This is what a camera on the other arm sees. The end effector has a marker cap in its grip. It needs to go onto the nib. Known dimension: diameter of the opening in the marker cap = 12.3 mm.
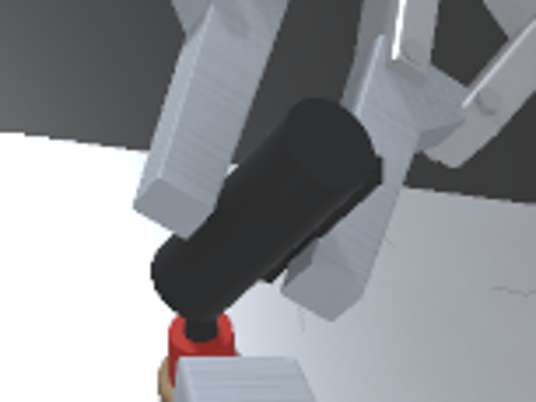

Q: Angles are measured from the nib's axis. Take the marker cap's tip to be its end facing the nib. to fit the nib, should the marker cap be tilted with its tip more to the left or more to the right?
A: right
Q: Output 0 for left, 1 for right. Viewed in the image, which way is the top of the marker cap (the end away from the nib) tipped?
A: 1
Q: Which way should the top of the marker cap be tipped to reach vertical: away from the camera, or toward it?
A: away
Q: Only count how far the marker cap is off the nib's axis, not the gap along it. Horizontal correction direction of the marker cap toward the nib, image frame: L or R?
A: R
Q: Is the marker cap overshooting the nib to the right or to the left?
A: left
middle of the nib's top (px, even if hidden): (199, 299)
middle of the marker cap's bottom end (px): (190, 281)
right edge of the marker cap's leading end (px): (230, 289)
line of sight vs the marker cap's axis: 39°
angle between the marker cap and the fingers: 90°
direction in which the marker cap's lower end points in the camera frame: [-0.44, 0.37, 0.82]
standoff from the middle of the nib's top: 6.3 mm
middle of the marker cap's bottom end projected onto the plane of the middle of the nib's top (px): (192, 308)
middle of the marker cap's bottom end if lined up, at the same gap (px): (198, 272)
